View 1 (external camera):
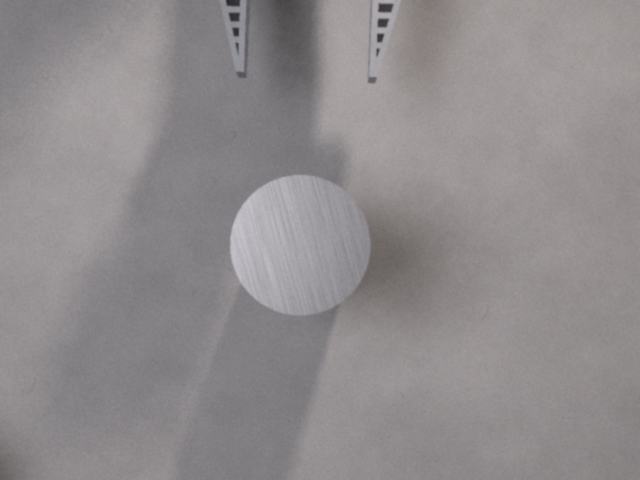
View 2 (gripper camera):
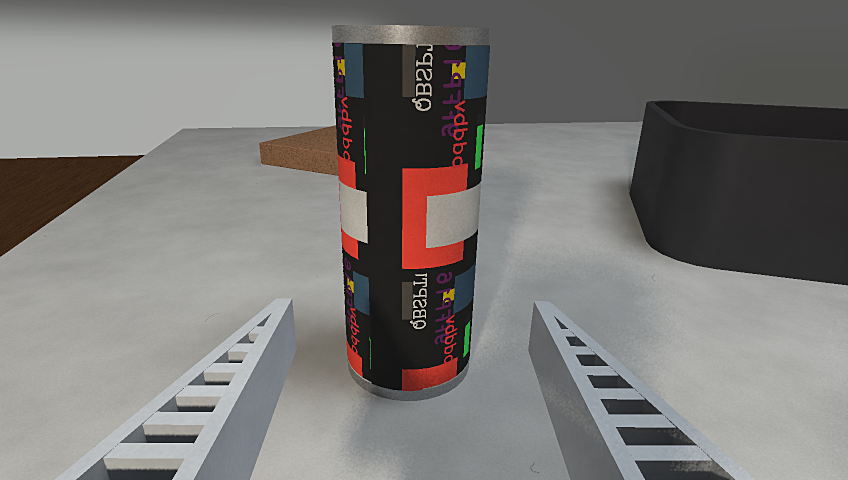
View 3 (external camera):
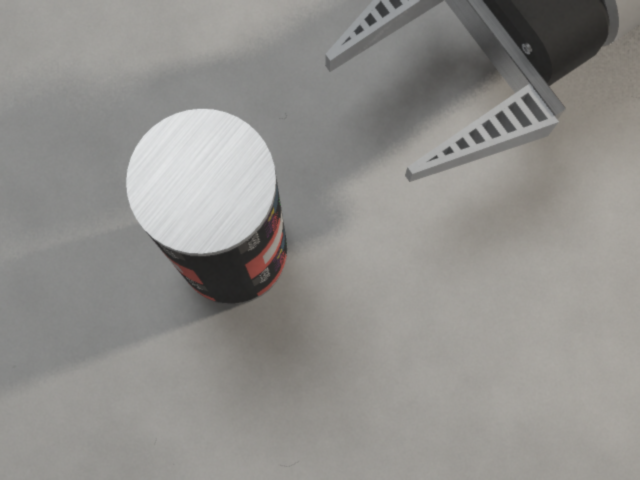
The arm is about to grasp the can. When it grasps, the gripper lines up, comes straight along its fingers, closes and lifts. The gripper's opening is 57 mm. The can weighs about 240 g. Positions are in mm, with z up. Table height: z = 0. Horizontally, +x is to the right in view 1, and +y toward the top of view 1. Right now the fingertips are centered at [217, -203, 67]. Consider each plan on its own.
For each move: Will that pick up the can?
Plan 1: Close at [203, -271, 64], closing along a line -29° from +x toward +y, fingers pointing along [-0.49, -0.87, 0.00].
No.
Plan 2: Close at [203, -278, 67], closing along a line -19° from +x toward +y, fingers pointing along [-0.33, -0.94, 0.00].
No.
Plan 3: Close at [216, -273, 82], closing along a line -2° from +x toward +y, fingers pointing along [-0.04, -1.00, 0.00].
Yes.
